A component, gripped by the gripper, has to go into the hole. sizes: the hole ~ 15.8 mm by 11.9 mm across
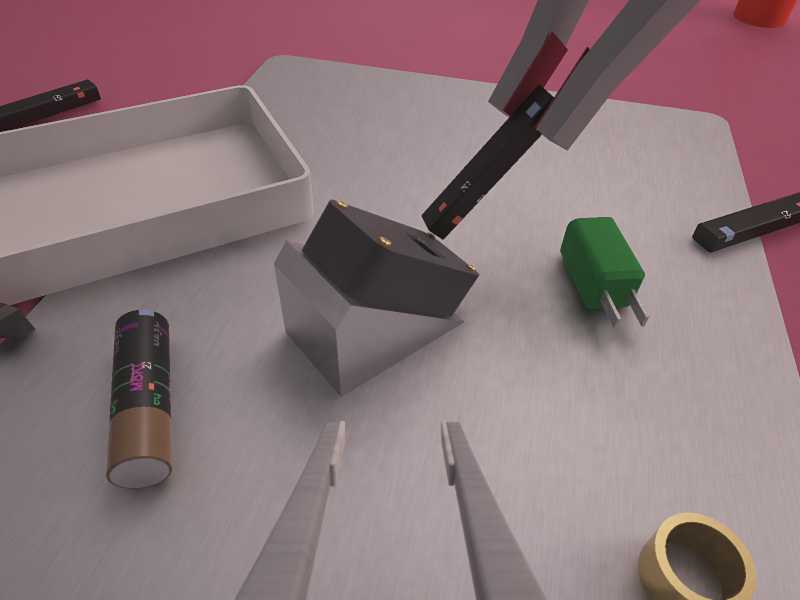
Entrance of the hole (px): [425, 245]
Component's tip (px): [432, 227]
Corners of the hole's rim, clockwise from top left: [406, 233], [421, 238], [445, 258], [430, 253]
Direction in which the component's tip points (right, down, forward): [-0.64, 0.67, 0.37]
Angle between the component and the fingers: 12°
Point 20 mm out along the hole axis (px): [451, 205]
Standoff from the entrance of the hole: 4.5 mm
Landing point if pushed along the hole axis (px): [427, 235]

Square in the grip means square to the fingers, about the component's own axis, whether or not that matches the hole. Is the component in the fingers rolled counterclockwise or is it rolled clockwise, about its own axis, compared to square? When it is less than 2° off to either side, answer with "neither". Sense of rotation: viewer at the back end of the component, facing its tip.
Clockwise

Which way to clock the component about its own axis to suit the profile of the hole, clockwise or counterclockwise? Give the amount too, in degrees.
Counterclockwise, 23°

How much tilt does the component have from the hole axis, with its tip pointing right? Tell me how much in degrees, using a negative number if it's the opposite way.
-10

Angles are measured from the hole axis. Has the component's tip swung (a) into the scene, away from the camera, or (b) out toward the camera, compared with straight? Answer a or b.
a

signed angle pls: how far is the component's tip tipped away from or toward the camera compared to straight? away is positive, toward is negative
+6°

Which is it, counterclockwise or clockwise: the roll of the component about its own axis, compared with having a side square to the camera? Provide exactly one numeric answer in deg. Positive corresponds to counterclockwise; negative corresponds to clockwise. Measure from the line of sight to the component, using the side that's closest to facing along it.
34

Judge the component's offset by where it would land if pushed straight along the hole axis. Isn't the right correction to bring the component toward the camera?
Yes

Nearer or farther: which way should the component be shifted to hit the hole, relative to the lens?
Nearer
